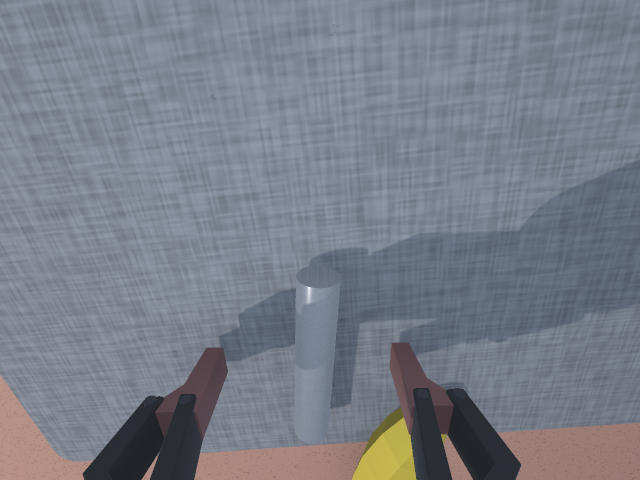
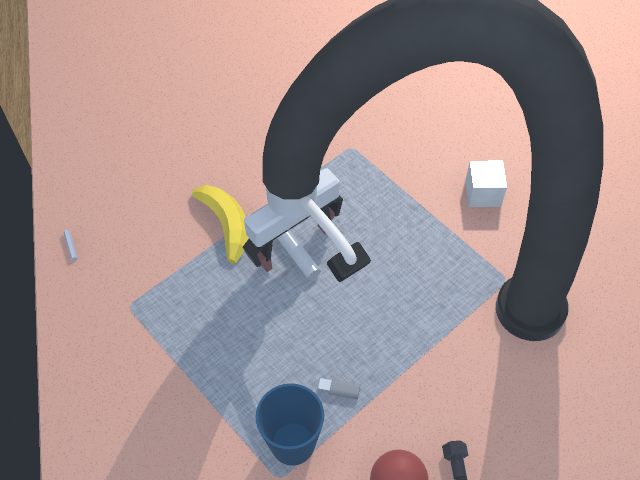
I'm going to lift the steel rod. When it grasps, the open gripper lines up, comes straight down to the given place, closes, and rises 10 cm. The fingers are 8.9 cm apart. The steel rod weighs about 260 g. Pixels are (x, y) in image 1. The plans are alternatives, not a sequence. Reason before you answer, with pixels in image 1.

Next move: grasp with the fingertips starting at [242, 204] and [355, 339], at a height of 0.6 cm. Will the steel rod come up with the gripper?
Way in: clear.
The fingers overlap it by 1.4 cm from their tips.
They meet a corner or a slope.
That's too steep for friction to hold.
Answer: No.

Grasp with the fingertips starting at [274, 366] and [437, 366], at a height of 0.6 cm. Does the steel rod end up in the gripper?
Way in: clear.
The fingers overlap it by 1.4 cm from their tips.
Width at the pads: 2.2 cm
Once gripped, the pads press on it head-on.
Weight: about 260 g
Center of mass: [314, 360], 0.8 cm horizontally from the middle of where it's gripped
The pads can hold that.
Answer: Yes

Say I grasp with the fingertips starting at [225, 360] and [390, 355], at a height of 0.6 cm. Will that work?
Way in: clear.
The fingers overlap it by 1.5 cm from their tips.
Width at the pads: 2.1 cm
Once gripped, the pads press on it head-on.
Weight: about 260 g
Center of mass: [314, 360], 0.3 cm horizontally from the middle of where it's gripped
The pads can hold that.
Answer: Yes

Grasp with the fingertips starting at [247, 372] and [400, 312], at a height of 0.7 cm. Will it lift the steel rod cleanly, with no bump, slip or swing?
Way in: clear.
The fingers overlap it by 1.3 cm from their tips.
Width at the pads: 3.1 cm
Once gripped, the pads press on it head-on.
Weight: about 260 g
Center of mass: [314, 360], 0.7 cm horizontally from the middle of where it's gripped
The pads can hold that.
Answer: Yes

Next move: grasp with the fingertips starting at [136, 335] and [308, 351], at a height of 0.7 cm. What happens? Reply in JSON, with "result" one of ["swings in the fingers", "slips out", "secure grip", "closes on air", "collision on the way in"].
Way in: a finger hits the steel rod at [313, 385].
Answer: {"result": "collision on the way in"}

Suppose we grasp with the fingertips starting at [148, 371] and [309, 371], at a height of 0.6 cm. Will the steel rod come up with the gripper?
Way in: a finger hits the steel rod at [312, 405].
Answer: No
